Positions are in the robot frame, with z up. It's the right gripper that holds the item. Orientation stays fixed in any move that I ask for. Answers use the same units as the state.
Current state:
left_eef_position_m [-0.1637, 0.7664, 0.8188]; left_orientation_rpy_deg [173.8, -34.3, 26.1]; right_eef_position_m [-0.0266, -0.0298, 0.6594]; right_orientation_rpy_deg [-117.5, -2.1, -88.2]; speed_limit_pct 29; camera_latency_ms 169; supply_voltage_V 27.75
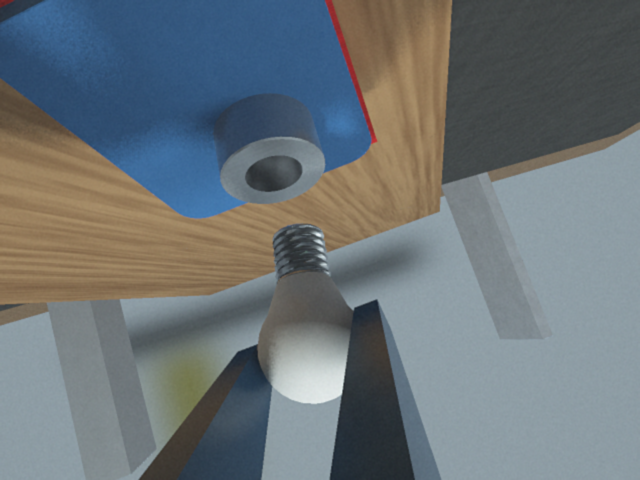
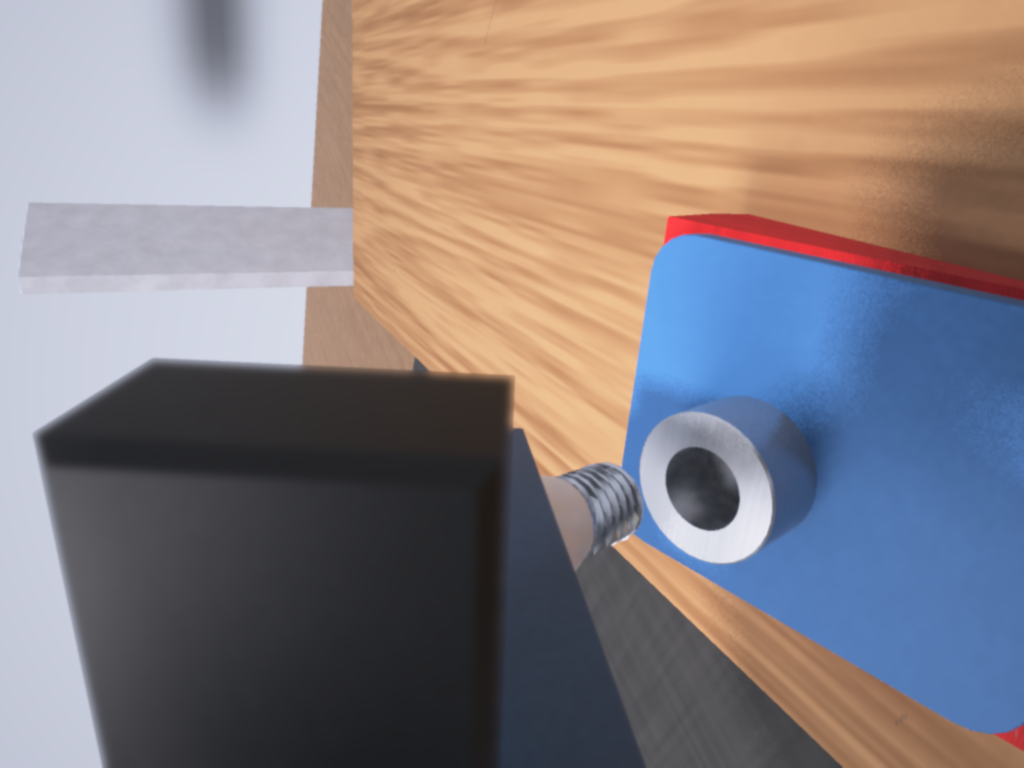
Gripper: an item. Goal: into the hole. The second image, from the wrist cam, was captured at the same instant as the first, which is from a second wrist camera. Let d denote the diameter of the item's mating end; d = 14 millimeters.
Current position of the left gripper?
[-0.1637, 0.7664, 0.8188]

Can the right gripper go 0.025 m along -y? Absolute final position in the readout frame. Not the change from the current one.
[-0.0266, -0.0548, 0.6594]
